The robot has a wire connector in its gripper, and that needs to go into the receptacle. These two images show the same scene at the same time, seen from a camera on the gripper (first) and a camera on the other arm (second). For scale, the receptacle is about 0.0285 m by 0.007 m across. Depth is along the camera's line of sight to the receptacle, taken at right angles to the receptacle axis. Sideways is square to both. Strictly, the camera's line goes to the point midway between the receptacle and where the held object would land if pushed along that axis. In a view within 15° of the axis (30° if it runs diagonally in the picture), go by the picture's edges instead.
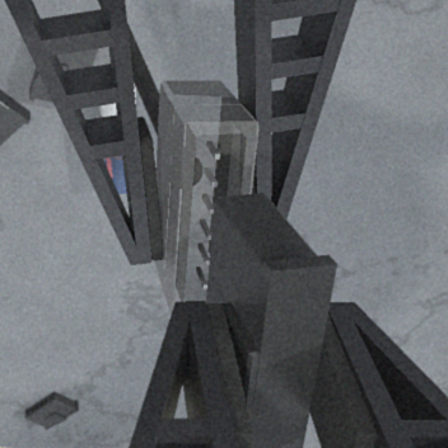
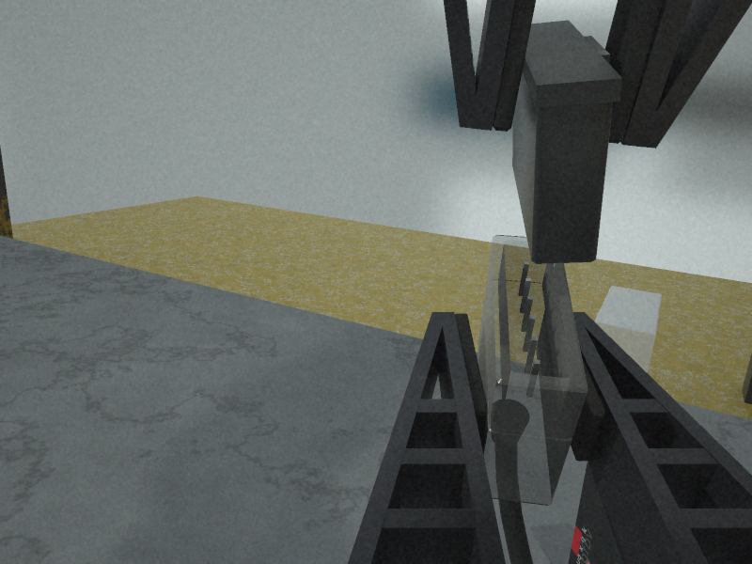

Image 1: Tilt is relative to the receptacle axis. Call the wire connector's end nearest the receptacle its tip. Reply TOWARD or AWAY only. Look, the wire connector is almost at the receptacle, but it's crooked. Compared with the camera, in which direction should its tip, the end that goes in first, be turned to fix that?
AWAY
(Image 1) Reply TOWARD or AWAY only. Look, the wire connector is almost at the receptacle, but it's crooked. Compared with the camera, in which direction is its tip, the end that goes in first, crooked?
TOWARD
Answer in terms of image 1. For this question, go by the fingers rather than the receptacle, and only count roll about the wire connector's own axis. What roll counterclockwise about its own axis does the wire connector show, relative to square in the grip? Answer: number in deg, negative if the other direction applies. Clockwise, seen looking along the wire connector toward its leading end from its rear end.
1
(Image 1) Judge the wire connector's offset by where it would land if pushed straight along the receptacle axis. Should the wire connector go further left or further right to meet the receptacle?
right
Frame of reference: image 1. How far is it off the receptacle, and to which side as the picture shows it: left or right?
1.5 mm to the left
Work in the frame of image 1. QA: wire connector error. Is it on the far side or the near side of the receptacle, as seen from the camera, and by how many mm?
Far side, 2.8 mm
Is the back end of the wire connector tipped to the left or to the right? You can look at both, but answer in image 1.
right
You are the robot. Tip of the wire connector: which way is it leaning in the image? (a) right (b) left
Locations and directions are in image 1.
b
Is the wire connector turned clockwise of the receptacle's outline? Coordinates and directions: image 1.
No.
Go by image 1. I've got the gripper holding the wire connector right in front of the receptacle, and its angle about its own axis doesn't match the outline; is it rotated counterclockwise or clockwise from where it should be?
It's rotated 2° counterclockwise from where it should be.
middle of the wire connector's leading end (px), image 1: (230, 289)
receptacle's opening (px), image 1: (213, 228)
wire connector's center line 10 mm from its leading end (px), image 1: (257, 332)
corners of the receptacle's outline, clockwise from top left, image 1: (196, 134), (247, 133), (228, 312), (183, 313)
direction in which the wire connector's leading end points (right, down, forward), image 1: [-0.17, -0.52, 0.84]
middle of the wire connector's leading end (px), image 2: (547, 206)
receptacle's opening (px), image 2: (533, 298)
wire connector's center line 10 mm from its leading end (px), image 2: (551, 129)
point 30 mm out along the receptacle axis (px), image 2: (578, 75)
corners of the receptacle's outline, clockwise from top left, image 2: (503, 239), (549, 242), (572, 378), (510, 372)
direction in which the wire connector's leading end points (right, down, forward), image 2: [0.11, 0.84, 0.54]
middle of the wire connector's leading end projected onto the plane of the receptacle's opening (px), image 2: (531, 284)
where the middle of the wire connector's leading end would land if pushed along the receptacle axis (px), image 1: (211, 248)
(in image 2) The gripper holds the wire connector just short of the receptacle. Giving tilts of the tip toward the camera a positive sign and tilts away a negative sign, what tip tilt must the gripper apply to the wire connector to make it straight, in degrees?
-3°
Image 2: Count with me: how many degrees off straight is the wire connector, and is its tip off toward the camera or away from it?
3 degrees, toward the camera.
